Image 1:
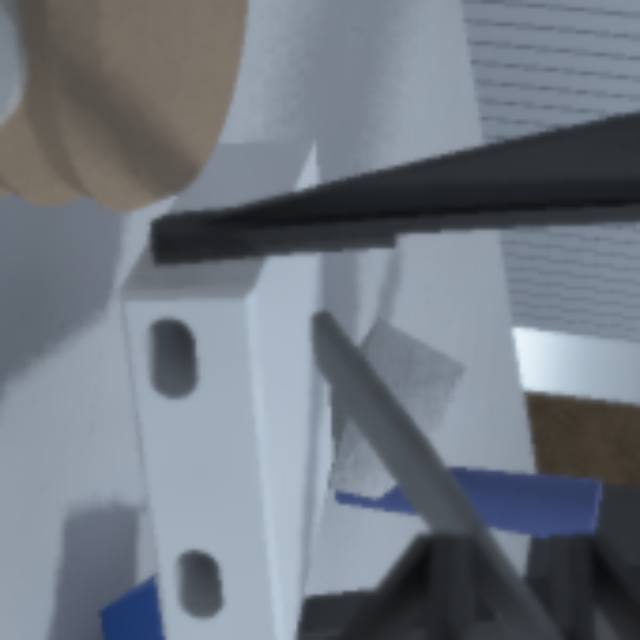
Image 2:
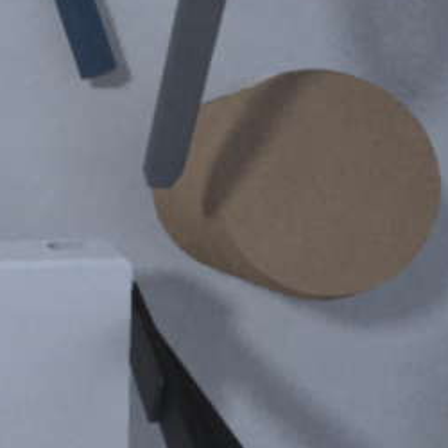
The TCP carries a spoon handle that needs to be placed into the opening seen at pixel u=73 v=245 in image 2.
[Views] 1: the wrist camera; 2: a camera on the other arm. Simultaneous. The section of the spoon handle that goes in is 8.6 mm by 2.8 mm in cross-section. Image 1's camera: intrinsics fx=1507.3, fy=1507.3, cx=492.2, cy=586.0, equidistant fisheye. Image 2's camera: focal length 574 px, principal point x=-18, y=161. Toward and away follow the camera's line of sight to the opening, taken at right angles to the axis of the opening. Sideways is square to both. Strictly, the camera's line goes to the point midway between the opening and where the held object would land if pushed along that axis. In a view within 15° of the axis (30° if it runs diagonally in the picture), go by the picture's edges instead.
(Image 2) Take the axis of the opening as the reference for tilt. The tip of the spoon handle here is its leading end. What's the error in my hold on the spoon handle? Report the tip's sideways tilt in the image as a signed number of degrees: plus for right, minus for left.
-8.3°

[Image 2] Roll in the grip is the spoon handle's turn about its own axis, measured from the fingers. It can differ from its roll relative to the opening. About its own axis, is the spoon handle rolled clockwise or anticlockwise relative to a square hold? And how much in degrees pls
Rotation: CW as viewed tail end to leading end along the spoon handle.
0.6 deg anticlockwise

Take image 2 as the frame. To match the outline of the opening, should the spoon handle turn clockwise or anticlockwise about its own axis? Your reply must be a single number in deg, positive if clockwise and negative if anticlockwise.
0.0

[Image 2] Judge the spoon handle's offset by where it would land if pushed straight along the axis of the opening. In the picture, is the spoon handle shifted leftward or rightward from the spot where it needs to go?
It's shifted rightward.

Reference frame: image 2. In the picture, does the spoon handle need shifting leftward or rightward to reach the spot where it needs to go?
It needs shifting leftward.

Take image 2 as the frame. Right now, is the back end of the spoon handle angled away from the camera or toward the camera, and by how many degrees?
Toward the camera, 19.0 degrees

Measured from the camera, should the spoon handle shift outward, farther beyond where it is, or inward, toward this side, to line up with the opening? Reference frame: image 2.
Outward

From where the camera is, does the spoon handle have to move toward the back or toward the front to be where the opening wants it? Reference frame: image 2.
back
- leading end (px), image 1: x=316, y=331
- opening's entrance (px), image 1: x=171, y=359
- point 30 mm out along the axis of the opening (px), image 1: x=128, y=452
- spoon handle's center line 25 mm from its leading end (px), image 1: x=365, y=398
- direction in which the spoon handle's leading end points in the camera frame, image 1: [-0.34, -0.47, 0.81]
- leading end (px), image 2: x=159, y=186
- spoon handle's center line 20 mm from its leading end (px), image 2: x=179, y=97
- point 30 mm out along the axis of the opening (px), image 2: x=74, y=129
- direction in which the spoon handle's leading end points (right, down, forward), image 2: [-0.06, 0.89, 0.46]
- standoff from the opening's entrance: 19 mm
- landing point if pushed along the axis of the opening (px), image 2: x=157, y=275
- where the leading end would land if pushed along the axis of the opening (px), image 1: x=332, y=277
